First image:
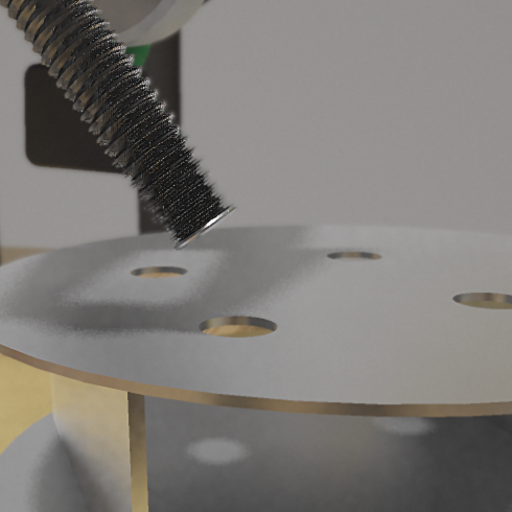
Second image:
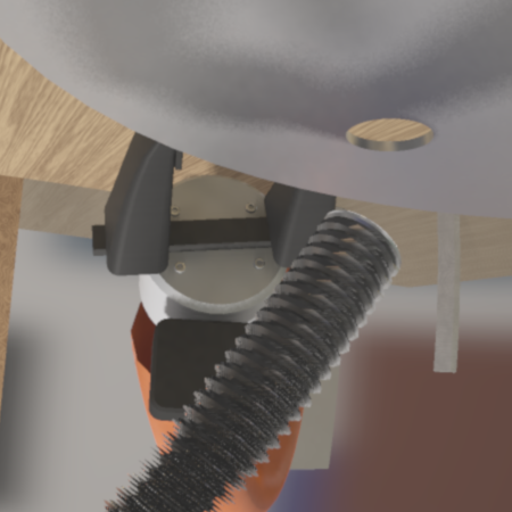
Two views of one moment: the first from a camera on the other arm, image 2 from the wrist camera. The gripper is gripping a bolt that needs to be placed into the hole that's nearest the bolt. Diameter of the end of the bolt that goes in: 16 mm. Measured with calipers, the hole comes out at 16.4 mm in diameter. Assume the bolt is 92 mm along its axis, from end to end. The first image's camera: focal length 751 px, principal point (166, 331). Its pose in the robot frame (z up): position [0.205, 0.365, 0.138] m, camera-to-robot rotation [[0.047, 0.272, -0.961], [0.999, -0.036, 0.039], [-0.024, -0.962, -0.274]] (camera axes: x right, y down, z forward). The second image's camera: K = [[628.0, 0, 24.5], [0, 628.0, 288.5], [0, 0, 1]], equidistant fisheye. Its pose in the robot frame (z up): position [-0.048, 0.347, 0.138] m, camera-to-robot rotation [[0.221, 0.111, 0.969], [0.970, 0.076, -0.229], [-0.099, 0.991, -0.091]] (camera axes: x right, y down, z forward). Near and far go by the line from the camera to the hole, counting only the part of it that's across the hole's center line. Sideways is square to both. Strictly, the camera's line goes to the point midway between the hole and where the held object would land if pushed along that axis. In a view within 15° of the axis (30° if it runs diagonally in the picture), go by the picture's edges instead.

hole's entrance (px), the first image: (237, 326)
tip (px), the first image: (207, 231)
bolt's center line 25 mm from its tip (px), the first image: (134, 127)
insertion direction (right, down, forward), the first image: [0.02, 0.96, 0.27]
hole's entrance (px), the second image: (389, 136)
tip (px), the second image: (363, 240)
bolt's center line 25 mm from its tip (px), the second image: (282, 359)
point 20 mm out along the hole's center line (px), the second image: (392, 247)
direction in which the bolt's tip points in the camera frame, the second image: [0.65, -0.75, 0.09]
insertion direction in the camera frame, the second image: [0.10, -0.99, 0.09]
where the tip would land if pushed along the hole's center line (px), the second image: (361, 129)
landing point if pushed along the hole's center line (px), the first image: (207, 325)
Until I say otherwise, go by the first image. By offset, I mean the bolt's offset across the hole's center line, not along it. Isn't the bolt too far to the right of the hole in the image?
No
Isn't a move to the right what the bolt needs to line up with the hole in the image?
Yes
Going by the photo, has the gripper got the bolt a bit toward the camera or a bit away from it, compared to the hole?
A bit away from the camera, 0.9 mm.
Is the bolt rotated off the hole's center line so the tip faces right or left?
right
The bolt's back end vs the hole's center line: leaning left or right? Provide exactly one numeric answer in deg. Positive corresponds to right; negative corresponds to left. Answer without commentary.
-34
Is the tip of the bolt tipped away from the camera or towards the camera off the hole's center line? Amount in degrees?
6° towards
